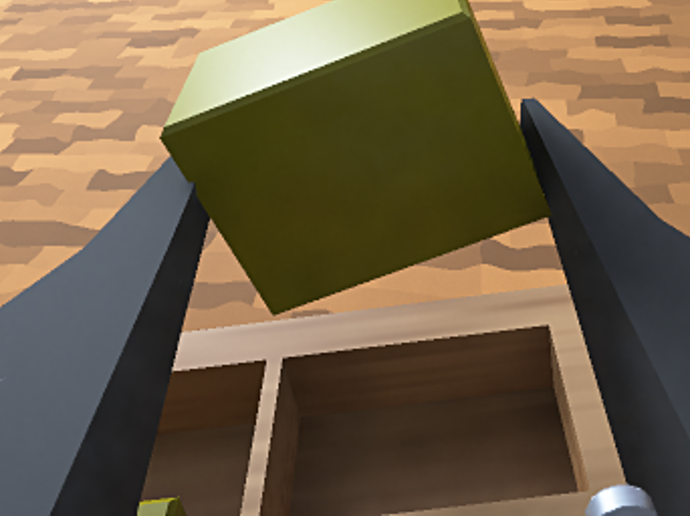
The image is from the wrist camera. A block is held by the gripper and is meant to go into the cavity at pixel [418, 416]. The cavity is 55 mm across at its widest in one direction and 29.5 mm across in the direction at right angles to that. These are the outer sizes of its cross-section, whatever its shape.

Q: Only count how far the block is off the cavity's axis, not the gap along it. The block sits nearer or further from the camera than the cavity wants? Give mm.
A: Further, 12.8 mm.
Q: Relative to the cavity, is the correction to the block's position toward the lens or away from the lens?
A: Toward the lens
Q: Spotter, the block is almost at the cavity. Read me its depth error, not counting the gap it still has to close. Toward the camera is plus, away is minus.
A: -12.8 mm
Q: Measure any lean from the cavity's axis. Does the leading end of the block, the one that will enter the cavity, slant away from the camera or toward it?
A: toward
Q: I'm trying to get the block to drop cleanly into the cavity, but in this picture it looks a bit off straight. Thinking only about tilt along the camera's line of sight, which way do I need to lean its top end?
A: Toward the camera
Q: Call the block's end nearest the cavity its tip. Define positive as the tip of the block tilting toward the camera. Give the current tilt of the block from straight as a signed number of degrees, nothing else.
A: 4
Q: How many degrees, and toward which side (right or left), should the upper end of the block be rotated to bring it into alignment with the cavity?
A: 14° to the right
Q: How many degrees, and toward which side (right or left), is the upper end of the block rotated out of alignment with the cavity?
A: 14° to the left
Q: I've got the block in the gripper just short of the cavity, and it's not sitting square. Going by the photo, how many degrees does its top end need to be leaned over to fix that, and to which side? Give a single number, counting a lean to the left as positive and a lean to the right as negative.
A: -14°
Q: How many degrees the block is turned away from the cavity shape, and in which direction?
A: 2° counterclockwise
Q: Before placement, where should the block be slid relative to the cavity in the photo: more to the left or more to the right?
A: It should be slid more to the left.
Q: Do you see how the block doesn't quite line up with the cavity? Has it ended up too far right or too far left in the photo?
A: It's ended up too far right.
